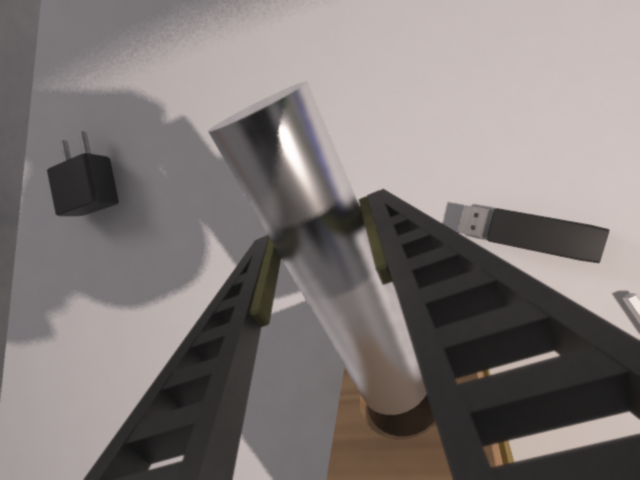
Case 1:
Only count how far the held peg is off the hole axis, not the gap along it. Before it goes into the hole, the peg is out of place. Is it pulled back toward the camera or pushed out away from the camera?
Pulled back

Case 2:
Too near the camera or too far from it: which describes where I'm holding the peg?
Too near the camera.

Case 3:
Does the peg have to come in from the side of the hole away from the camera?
No
